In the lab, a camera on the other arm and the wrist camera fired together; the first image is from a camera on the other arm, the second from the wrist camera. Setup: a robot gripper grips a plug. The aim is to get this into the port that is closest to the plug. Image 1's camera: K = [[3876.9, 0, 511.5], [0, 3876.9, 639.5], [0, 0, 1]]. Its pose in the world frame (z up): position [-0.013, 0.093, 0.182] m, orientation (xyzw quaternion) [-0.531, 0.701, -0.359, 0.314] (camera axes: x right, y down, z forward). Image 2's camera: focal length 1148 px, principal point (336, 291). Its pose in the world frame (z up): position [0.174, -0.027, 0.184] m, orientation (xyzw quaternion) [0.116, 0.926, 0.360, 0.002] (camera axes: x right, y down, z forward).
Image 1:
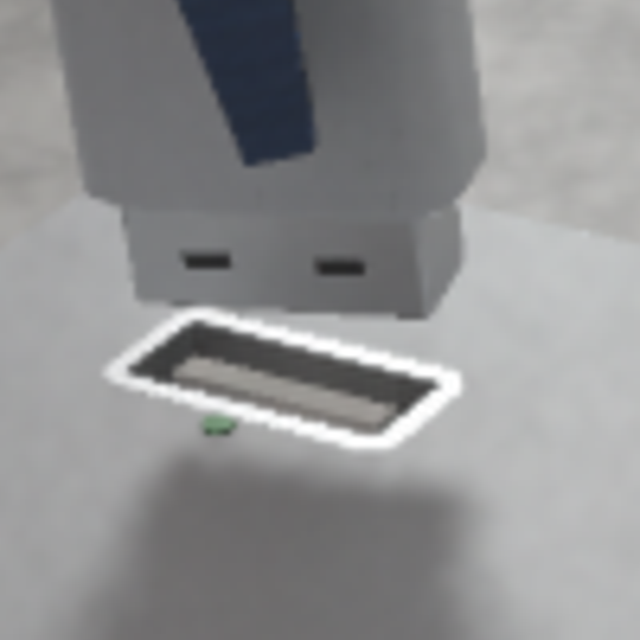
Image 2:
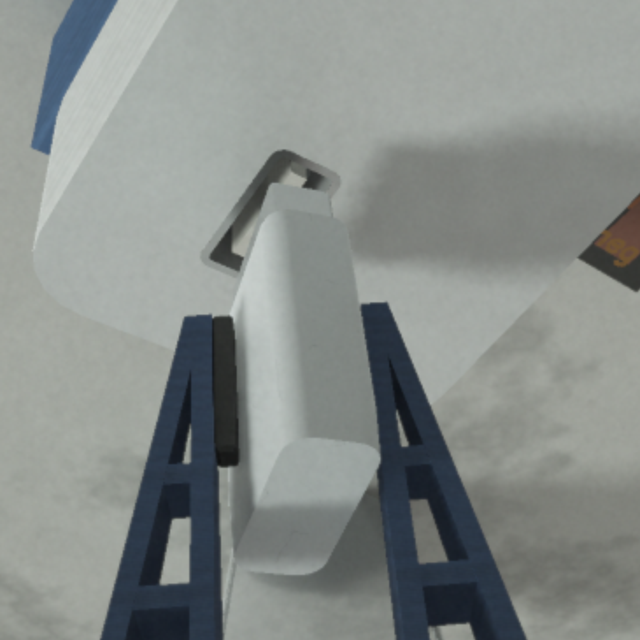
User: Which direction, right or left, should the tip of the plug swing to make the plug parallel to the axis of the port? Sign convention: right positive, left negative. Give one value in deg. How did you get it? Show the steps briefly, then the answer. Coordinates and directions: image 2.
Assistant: Tip at (279, 243)
30 mm back along its center line: (297, 433)
If it were straight, that would be at (292, 426)
The difference has a component of 4.5 px right
At about 9.52 px/mm, that's 4.5 / 9.52 = 0.5 mm
Its back end leans asin(0.5 / 30) = 1° that way, so its tip points left
=> 1

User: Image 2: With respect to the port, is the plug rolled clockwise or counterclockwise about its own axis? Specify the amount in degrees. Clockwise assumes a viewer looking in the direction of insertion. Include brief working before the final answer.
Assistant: Across its tip, its midline runs from (250, 238) to (308, 248)
Matched to the port, that would run from (253, 232) to (305, 254)
So it's rolled about 15° counterclockwise
=> 15° counterclockwise

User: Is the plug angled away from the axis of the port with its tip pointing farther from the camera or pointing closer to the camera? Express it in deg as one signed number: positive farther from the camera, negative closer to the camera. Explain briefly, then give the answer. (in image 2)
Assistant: If it were straight, the plug would be seen about 40° from end-on
It's seen about 42° from end-on
Its back end leans 42 - 40 = 2° farther from the camera, so its tip points closer to the camera
=> -2

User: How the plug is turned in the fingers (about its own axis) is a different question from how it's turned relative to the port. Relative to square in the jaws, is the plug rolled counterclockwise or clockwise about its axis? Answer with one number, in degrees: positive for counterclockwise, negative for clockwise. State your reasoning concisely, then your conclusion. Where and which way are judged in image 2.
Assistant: Across its tip, its midline runs from (250, 238) to (308, 248)
Square in the fingers, that would run from (249, 246) to (310, 241)
So it's rolled about 19° clockwise
=> -19

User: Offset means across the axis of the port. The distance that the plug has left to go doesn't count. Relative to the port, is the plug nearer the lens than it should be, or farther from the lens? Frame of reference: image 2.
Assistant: Nearer

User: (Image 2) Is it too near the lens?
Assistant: Yes

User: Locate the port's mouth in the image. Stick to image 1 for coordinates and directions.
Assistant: (282, 378)

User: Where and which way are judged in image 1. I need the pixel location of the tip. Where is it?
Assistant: (301, 282)

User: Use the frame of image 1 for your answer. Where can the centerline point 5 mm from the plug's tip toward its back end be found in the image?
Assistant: (290, 208)

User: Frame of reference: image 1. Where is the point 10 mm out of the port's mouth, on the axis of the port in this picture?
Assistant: (267, 231)

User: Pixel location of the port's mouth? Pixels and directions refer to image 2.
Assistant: (269, 220)

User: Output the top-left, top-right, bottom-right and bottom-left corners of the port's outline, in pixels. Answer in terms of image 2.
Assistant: (281, 155), (334, 180), (258, 279), (206, 258)

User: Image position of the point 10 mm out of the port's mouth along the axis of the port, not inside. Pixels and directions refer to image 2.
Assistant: (272, 270)

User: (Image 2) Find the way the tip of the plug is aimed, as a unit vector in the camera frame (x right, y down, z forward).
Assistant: [-0.10, -0.69, 0.71]

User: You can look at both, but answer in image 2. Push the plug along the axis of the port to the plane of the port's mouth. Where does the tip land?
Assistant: (277, 208)

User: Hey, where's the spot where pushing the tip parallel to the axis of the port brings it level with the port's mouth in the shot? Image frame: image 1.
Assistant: (311, 385)
